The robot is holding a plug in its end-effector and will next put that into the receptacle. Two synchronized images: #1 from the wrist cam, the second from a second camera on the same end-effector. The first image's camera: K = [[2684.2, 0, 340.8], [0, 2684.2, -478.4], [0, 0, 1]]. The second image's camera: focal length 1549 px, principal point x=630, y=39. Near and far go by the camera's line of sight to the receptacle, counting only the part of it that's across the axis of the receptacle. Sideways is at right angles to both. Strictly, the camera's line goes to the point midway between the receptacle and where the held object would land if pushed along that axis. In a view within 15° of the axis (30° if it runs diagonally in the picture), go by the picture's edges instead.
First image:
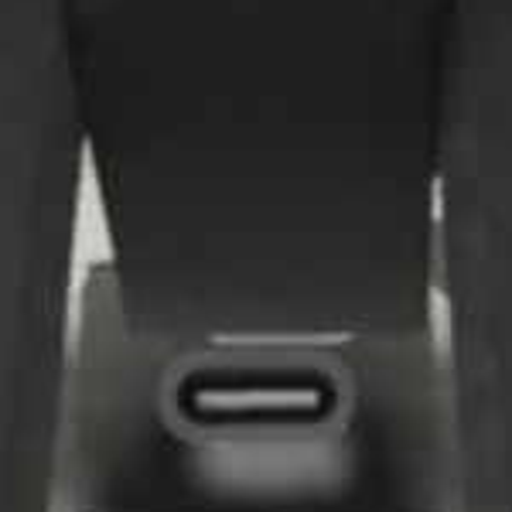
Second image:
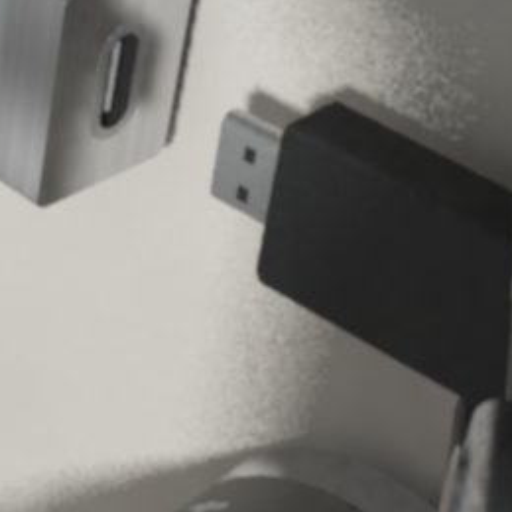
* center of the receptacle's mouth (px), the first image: x=256, y=396
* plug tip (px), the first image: x=281, y=320
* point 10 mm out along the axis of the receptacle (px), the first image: x=257, y=343
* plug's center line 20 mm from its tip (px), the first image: x=270, y=178
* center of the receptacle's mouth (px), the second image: x=118, y=81
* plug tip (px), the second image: x=223, y=151
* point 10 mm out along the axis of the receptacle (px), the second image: x=210, y=138
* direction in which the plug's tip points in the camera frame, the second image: [-0.86, -0.40, 0.31]
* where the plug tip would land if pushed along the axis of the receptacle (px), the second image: x=125, y=91
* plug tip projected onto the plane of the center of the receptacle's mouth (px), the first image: x=279, y=378
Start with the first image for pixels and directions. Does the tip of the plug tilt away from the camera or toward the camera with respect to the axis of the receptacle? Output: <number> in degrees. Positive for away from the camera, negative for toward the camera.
-2
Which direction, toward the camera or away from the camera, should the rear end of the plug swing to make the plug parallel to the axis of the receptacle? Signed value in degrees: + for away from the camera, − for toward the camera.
-2
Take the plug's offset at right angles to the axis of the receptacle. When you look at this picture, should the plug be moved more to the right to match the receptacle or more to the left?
left
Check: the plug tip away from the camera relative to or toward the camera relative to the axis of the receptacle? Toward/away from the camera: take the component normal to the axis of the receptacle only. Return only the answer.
away
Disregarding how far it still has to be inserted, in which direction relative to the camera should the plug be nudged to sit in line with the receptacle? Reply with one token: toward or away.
toward
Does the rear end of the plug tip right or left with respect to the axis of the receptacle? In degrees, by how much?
2° left
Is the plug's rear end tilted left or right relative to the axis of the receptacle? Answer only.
left
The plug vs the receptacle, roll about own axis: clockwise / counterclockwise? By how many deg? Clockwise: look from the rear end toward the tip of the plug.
1° clockwise
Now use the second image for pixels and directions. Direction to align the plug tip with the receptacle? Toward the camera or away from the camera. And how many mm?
1.5 mm toward
